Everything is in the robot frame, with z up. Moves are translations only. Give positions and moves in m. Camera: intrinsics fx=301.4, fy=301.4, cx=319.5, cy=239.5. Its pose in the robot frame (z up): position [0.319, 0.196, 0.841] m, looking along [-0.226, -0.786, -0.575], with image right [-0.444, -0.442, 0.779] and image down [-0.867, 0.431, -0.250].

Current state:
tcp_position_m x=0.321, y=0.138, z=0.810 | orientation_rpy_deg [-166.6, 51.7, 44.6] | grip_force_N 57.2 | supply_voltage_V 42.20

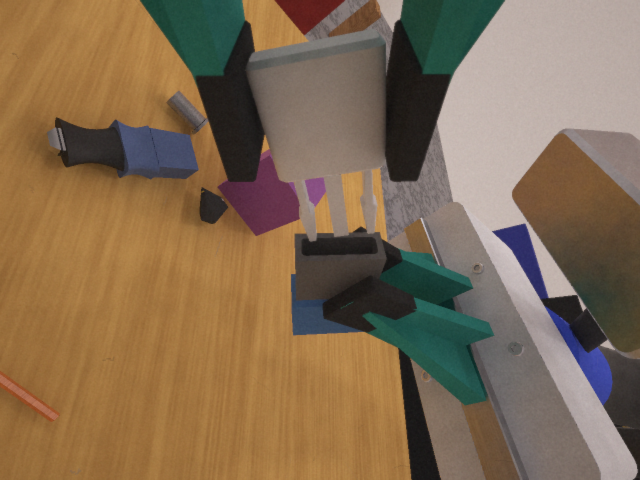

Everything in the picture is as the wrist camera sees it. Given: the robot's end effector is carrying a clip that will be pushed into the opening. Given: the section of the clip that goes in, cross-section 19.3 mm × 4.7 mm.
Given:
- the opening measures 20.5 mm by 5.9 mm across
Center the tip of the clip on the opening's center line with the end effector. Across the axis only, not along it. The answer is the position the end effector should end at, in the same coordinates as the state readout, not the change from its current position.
x=0.319, y=0.141, z=0.810
